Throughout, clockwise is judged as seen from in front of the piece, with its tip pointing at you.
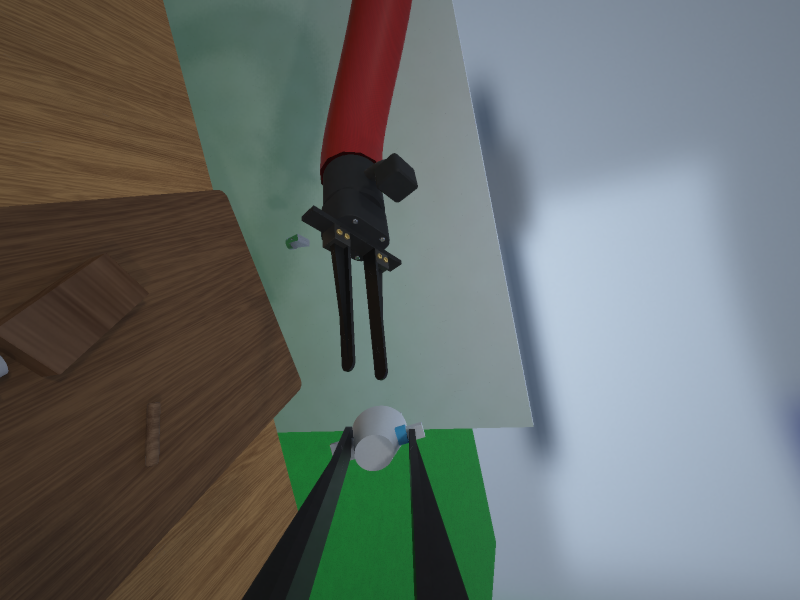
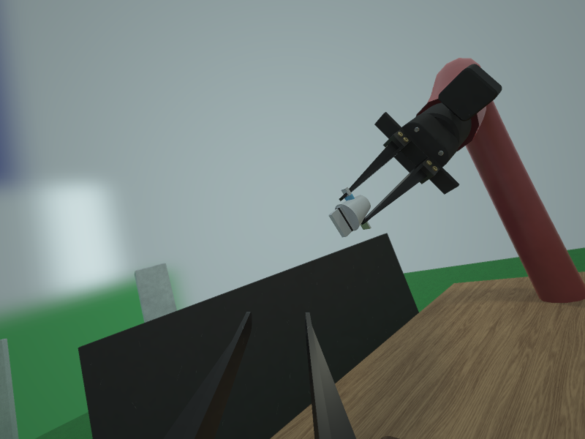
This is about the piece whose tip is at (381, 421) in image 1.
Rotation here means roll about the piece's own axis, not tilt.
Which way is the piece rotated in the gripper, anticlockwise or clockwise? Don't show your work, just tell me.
Clockwise
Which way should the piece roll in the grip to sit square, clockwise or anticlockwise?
Anticlockwise
